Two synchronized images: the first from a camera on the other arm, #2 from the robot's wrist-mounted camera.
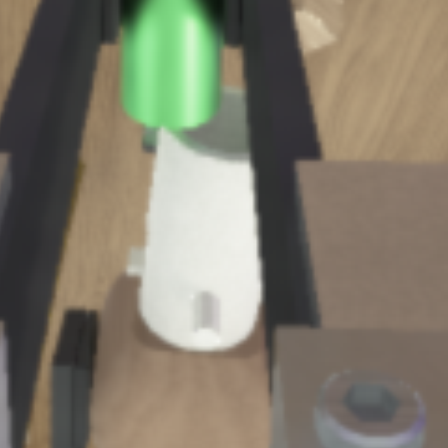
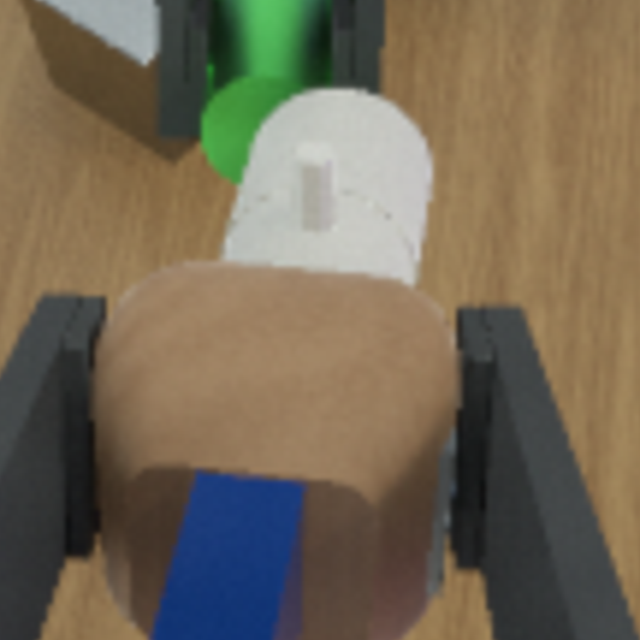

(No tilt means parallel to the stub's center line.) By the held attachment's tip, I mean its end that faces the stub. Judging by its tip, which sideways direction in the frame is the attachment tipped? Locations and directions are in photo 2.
Right
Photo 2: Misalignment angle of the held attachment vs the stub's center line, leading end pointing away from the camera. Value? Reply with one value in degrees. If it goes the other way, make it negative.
0
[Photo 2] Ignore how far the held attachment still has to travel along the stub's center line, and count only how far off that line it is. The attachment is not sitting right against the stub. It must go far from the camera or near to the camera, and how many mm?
Near to the camera, by 1.4 mm.
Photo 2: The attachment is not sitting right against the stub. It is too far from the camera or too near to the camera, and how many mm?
Too far from the camera, by 1.4 mm.
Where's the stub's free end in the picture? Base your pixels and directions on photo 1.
[171, 99]
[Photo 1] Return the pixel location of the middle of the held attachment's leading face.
[228, 121]
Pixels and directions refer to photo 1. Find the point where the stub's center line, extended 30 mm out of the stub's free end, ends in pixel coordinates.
[170, 250]
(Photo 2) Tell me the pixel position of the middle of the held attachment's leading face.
[341, 168]
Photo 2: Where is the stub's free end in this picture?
[265, 134]
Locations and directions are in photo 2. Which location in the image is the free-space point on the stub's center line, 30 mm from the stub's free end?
[255, 273]
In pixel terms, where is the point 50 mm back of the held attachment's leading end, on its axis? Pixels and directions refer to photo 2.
[281, 431]
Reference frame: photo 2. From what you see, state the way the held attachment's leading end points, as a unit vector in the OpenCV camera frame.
[0.14, -0.62, 0.77]
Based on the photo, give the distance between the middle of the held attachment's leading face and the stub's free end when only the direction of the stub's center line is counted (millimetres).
4.9 mm
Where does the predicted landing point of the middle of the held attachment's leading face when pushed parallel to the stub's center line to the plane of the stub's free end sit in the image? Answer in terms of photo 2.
[341, 147]
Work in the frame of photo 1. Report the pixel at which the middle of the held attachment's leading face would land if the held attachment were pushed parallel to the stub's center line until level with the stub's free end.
[229, 95]
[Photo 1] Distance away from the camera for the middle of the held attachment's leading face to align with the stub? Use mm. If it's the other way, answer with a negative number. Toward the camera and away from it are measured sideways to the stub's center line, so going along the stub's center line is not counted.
-1.6
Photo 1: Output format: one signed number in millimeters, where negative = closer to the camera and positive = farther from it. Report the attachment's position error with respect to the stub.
1.6
